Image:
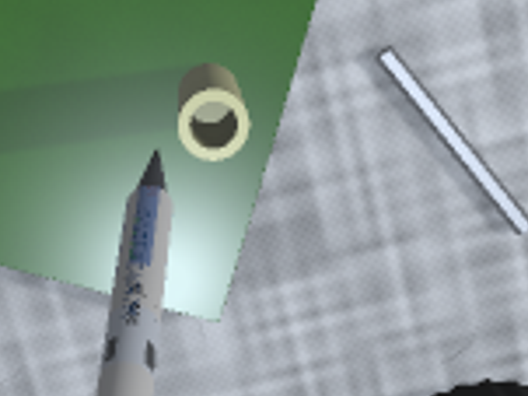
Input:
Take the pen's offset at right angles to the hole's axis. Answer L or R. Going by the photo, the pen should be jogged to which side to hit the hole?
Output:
R
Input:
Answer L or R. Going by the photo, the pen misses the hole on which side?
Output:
L
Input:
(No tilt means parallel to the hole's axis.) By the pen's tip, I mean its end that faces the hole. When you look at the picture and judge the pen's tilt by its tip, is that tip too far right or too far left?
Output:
The tip is too far right.
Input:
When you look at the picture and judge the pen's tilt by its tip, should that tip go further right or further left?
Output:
The tip should go further left.
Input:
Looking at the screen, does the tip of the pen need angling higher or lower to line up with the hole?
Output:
Lower
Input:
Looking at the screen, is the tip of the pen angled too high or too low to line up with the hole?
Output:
Too high
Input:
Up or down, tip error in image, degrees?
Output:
Up 21°
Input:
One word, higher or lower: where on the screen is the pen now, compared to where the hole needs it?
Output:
lower
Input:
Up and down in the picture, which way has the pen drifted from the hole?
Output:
Down
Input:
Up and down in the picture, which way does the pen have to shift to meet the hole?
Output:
Up
